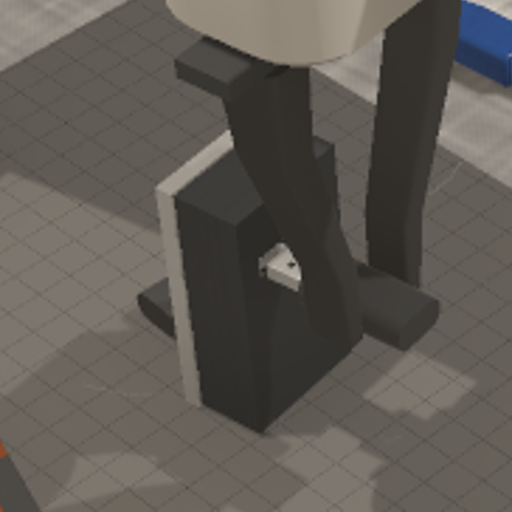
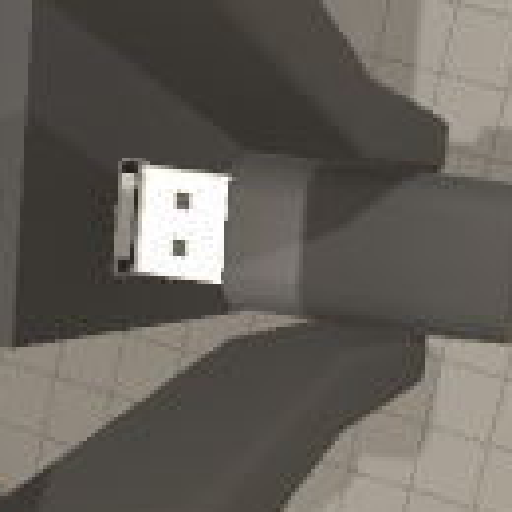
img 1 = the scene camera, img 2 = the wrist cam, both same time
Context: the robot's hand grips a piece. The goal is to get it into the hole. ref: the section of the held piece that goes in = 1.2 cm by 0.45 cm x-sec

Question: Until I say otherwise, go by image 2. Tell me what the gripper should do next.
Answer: It's lined up and straight, so slide it straight in.
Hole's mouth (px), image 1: (275, 255)
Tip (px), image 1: (281, 257)
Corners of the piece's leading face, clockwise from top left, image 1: (265, 263), (295, 238), (296, 252), (266, 277)
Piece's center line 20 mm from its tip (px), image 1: (343, 288)
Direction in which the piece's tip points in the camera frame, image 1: [-0.83, -0.41, 0.38]
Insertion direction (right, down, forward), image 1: [-0.83, -0.41, 0.38]
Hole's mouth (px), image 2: (131, 216)
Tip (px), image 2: (146, 218)
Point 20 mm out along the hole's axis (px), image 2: (294, 237)
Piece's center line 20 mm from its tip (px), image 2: (310, 239)
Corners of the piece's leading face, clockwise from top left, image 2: (138, 164), (161, 166), (153, 270), (131, 272)
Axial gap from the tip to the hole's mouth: 1.9 mm
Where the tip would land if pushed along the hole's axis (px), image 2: (131, 216)
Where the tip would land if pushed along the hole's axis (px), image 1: (275, 255)
